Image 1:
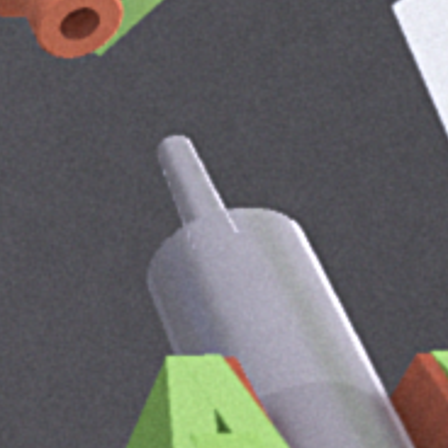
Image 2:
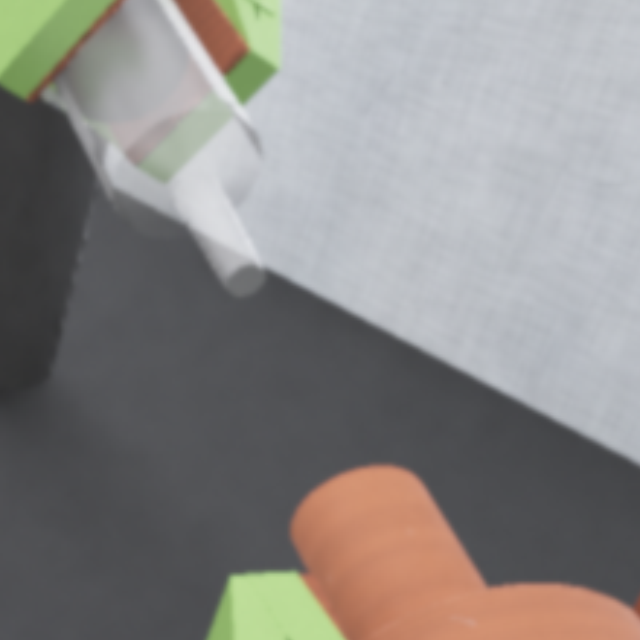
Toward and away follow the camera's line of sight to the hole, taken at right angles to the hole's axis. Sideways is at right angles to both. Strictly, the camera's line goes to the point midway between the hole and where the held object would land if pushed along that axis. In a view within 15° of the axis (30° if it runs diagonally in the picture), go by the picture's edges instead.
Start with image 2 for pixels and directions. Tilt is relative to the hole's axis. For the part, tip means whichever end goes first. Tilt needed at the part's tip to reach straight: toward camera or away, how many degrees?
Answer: Away, 2.5°
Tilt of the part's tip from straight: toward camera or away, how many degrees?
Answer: Toward, 2.5°
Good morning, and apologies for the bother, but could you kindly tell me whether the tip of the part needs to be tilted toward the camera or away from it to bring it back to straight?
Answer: Away
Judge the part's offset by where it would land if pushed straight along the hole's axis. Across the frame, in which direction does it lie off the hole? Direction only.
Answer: right
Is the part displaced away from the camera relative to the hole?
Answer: No
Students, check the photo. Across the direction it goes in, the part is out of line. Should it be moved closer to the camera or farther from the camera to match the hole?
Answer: Farther
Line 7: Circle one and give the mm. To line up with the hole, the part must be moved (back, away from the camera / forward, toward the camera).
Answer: Back, away from the camera, 2 mm
